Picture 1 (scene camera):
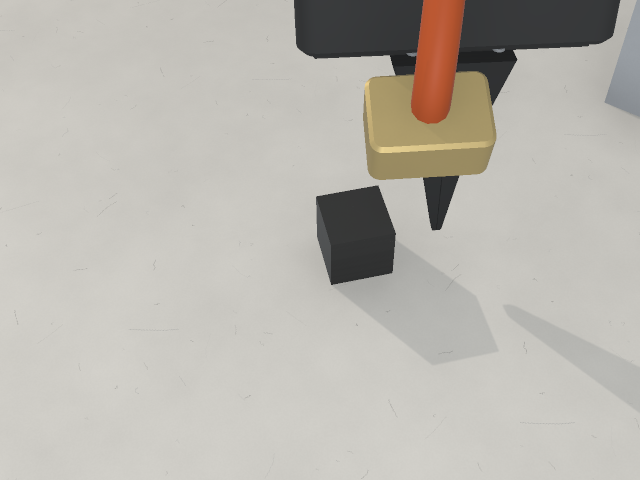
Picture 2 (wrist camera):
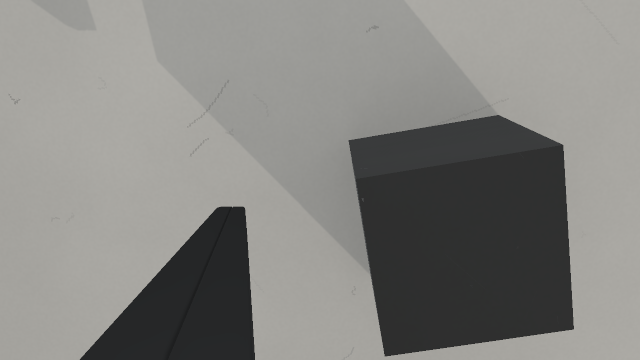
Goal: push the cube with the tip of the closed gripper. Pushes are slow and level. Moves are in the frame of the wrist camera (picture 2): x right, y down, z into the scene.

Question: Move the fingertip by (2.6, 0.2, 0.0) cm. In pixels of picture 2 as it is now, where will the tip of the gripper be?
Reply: (387, 229)

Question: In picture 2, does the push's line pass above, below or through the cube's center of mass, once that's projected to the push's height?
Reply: Through it

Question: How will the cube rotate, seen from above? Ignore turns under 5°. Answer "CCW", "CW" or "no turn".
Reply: no turn

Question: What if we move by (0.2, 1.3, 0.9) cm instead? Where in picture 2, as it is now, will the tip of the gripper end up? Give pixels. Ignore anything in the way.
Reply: (252, 283)

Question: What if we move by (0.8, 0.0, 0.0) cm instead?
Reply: (280, 217)
